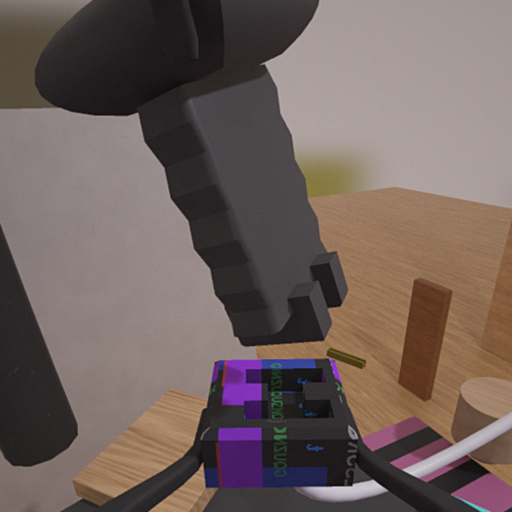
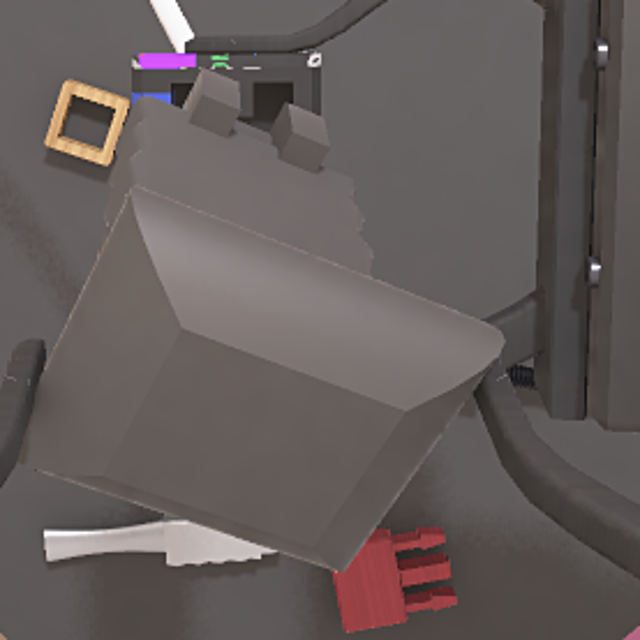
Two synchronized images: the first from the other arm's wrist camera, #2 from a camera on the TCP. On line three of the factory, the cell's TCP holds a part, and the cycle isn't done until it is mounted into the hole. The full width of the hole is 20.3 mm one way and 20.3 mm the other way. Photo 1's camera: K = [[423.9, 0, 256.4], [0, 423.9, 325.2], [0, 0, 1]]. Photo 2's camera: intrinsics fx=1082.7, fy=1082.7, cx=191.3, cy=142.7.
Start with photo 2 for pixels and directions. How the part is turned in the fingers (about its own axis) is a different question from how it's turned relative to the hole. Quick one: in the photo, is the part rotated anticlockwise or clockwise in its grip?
It's rotated clockwise in its grip.
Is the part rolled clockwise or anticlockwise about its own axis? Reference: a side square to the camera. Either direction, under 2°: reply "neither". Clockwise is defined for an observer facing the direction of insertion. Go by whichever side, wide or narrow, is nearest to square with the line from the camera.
Clockwise
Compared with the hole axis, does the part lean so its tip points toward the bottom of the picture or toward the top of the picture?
Up
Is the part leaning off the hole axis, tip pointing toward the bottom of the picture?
No
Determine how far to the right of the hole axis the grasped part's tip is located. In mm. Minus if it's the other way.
0.1
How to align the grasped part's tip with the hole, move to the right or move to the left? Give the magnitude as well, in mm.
0.1 mm left
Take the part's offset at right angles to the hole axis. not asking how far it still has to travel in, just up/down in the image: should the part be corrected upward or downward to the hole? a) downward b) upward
a
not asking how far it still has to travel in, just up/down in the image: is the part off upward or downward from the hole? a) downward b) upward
b
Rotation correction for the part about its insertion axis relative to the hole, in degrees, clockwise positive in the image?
-25
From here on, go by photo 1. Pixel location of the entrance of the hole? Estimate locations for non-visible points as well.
(286, 391)
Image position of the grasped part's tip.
(297, 320)
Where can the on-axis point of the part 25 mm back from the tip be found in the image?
(257, 213)
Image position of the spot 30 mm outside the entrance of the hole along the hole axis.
(287, 274)
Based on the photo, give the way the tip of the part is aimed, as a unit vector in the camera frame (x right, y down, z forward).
[0.35, 0.83, 0.43]
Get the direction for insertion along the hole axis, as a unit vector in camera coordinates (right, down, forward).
[0.02, 0.89, 0.46]
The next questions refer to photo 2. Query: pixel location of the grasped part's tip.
(235, 144)
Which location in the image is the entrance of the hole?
(232, 143)
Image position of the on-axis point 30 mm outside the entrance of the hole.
(236, 170)
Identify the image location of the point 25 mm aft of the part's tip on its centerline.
(239, 232)
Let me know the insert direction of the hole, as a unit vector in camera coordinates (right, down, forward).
[0.02, -0.12, 0.99]
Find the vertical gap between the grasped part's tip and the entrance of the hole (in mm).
19.3
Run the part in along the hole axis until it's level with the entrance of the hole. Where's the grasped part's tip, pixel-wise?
(233, 130)
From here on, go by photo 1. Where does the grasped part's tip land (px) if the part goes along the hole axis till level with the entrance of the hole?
(295, 391)
